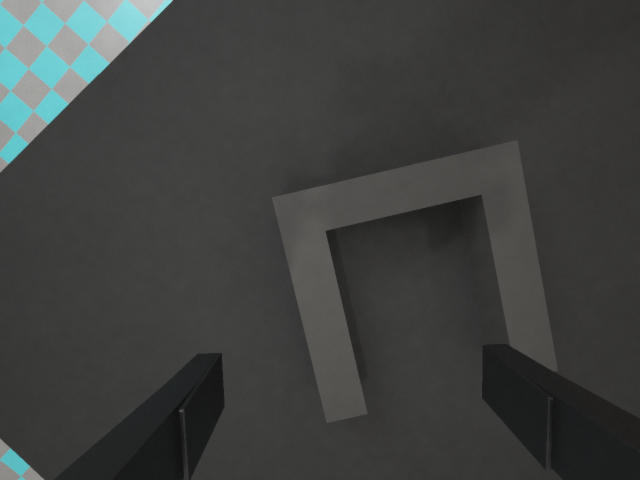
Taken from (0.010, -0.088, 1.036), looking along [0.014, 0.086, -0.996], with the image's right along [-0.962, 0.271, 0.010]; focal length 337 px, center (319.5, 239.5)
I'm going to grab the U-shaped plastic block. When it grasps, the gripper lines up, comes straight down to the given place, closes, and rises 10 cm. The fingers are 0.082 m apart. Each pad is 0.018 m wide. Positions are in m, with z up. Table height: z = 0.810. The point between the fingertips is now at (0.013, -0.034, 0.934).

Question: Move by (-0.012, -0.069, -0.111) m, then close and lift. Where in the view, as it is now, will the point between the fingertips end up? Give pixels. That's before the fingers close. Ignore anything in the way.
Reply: (323, 181)

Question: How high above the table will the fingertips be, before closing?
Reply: 0.013 m

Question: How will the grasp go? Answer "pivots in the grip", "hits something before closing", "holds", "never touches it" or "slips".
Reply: hits something before closing

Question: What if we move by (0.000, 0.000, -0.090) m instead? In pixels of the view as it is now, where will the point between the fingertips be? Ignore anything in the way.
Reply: (336, 300)

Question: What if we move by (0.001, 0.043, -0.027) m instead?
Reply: (370, 441)

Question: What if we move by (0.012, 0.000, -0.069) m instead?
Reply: (317, 316)

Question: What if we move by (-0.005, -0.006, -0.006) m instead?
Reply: (360, 347)

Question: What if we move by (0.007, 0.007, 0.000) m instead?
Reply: (336, 401)

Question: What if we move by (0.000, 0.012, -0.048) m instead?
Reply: (348, 348)

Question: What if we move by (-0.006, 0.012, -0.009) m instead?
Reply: (374, 390)
